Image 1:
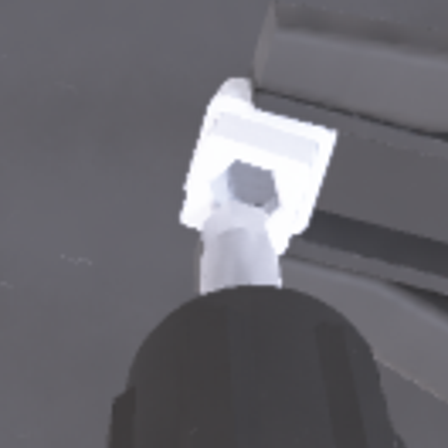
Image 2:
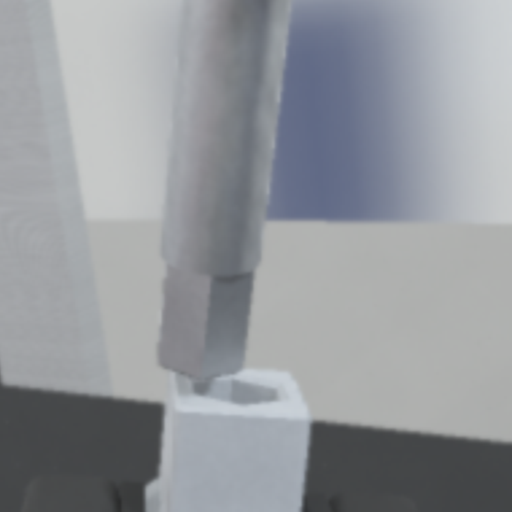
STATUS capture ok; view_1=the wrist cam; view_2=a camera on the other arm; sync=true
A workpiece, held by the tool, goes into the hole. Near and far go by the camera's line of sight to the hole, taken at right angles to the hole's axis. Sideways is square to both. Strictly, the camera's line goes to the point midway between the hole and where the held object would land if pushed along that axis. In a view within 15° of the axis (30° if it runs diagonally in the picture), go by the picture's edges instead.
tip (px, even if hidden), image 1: [236, 230]
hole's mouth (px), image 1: [244, 196]
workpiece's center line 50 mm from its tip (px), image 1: [255, 431]
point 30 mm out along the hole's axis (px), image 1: [204, 282]
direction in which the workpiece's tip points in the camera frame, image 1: [0.02, -0.43, 0.90]
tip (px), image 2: [199, 361]
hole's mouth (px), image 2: [237, 388]
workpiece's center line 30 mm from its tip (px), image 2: [234, 18]
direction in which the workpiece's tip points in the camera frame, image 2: [-0.06, 0.89, 0.45]
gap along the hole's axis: 2 mm
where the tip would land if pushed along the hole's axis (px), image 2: [197, 387]
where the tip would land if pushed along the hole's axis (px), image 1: [239, 224]
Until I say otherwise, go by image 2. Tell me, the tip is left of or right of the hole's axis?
left
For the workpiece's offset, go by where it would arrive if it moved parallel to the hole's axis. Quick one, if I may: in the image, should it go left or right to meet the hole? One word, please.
right
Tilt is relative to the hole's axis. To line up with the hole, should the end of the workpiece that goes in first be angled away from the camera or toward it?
toward
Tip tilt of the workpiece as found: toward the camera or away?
As found, the tip is tilted 10.4° away from the camera.
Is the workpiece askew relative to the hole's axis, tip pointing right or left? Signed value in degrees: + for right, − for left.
-0.8
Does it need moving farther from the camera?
Yes.
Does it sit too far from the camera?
No.
